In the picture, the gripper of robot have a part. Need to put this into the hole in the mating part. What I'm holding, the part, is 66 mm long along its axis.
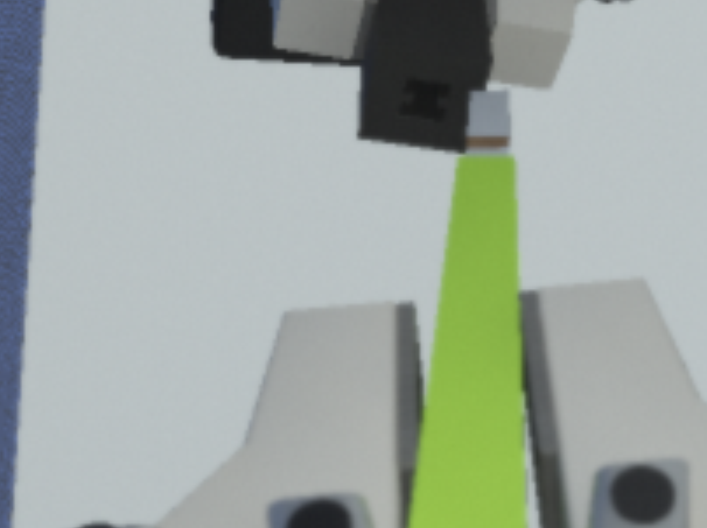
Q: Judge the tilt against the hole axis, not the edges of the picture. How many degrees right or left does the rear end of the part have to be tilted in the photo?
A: 5° right.
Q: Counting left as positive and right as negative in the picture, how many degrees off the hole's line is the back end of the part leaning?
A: 5°
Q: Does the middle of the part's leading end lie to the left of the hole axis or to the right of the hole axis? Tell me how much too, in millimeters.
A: Right, 8 mm
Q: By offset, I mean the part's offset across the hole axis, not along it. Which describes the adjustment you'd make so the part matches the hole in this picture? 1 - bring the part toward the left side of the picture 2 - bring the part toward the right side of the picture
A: 1
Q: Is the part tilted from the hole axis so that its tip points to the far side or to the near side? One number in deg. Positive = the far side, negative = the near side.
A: 2
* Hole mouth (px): x=424, y=100
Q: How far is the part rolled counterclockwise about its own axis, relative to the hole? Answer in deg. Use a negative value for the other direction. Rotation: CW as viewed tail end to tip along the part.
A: 16
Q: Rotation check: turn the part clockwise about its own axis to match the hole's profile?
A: Yes
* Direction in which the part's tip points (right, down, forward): [-0.02, -0.48, 0.88]
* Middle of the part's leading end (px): x=490, y=105
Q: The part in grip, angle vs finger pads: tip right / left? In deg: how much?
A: Right, 5°
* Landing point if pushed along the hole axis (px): x=490, y=98
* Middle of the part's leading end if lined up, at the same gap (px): x=425, y=108
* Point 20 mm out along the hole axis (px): x=428, y=209
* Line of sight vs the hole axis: 34°
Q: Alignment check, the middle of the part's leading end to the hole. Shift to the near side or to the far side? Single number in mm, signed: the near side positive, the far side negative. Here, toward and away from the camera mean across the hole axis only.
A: 0
